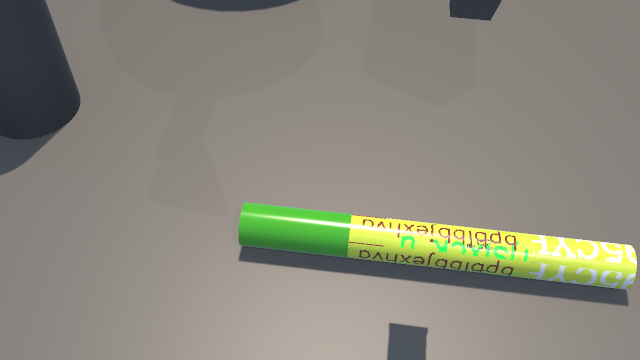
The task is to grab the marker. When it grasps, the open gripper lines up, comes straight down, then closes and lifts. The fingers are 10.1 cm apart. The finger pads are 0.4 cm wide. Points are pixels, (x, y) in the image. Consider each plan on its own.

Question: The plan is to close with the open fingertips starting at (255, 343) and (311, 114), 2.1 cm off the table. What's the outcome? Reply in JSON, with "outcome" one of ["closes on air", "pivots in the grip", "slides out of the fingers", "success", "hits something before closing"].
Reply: {"outcome": "closes on air"}

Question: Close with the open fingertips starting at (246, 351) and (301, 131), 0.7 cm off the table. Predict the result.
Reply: It's held firmly, and lifts cleanly.
